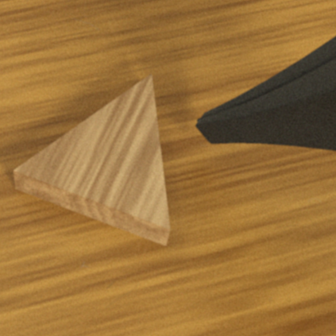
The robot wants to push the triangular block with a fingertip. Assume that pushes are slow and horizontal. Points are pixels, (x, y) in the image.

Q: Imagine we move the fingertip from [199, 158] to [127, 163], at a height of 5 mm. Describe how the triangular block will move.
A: It slides along with almost no turn.
